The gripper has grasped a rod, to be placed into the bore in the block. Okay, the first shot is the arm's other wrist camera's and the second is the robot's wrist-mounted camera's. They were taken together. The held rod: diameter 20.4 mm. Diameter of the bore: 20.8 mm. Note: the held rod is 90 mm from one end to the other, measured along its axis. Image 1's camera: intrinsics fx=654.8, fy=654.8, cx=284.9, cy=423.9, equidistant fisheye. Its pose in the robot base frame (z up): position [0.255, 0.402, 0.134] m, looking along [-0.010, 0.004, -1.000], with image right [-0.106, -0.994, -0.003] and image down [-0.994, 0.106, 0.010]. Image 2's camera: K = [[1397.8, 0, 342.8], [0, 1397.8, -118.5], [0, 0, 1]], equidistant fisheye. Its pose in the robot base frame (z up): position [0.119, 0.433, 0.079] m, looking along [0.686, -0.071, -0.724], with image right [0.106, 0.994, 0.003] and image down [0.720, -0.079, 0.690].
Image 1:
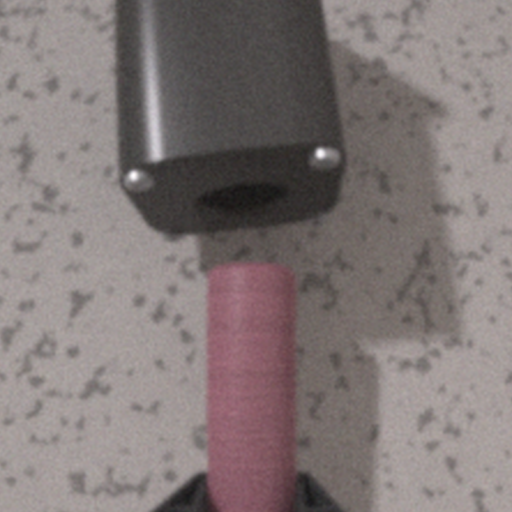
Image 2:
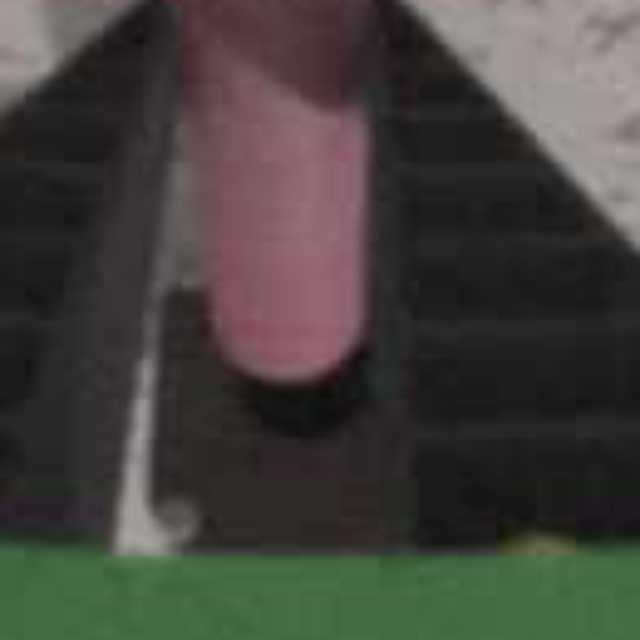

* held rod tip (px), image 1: (251, 269)
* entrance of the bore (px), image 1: (244, 201)
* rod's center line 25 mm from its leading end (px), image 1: (251, 377)
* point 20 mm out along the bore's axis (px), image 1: (252, 282)
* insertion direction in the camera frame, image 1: [-0.11, -0.99, -0.01]
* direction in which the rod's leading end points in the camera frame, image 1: [0.00, -1.00, -0.06]
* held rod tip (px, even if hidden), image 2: (287, 320)
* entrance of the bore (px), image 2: (303, 372)
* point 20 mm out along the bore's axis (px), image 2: (284, 308)
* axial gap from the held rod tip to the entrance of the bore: 16.8 mm
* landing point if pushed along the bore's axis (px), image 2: (302, 373)
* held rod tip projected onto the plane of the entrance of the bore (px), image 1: (244, 201)

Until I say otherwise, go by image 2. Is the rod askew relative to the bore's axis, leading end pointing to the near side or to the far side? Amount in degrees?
near side, 1°

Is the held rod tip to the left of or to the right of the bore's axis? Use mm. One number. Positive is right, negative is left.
-0.2
